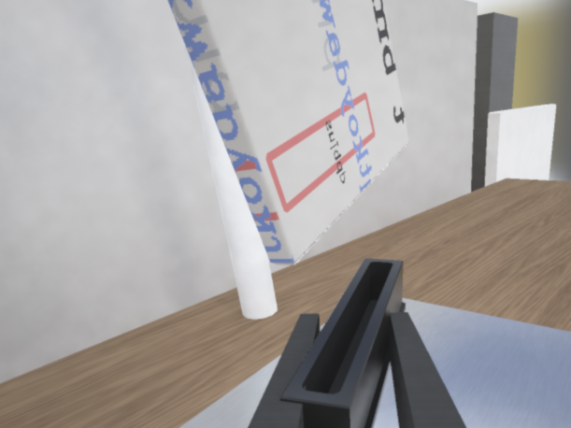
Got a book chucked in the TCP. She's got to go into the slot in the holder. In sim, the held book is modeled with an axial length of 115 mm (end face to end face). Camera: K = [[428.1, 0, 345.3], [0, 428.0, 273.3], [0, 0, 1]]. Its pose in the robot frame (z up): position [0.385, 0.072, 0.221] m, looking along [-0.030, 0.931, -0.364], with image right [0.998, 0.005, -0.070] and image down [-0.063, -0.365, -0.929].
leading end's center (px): (356, 191)
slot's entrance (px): (359, 308)
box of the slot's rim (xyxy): [299, 261, 393, 395]
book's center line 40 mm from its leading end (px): (319, 46)
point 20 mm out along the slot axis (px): (358, 251)
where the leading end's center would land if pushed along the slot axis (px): (357, 304)
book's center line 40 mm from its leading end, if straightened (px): (354, 41)
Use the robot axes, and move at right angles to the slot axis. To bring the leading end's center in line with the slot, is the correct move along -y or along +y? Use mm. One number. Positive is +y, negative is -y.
-3
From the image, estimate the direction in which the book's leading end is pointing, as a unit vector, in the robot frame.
[0.18, 0.15, -0.97]
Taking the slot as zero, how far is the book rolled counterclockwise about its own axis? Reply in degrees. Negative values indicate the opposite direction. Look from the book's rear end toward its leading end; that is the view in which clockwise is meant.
-11.7
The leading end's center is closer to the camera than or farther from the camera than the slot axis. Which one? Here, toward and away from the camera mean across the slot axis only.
farther
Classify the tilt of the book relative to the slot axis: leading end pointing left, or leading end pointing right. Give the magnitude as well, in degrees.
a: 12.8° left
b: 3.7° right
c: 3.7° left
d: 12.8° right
d
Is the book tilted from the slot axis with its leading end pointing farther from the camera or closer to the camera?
farther
